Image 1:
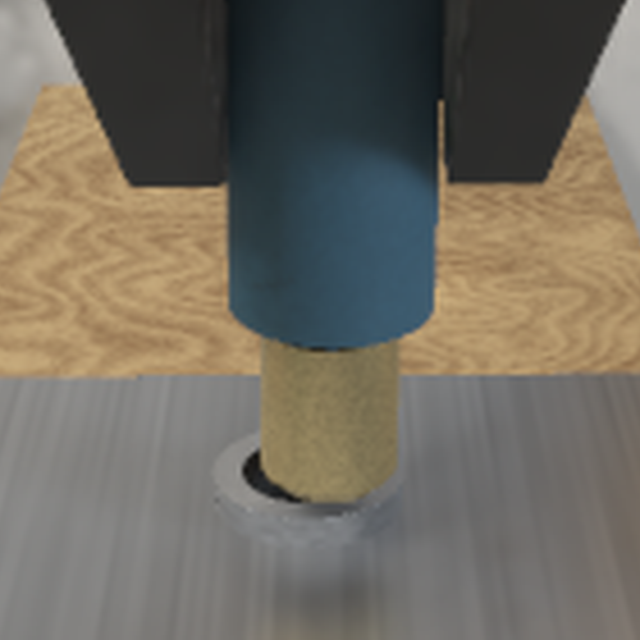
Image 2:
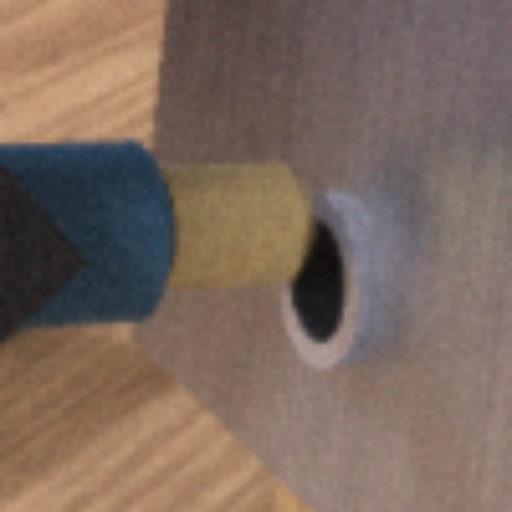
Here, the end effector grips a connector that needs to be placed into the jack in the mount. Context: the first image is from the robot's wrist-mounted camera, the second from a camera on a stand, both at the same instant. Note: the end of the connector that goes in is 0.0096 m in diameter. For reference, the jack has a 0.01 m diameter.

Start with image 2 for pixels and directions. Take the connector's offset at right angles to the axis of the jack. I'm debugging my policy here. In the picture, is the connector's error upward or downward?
Upward
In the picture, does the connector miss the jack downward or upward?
It misses upward in the picture.
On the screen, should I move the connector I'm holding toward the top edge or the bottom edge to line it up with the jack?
bottom
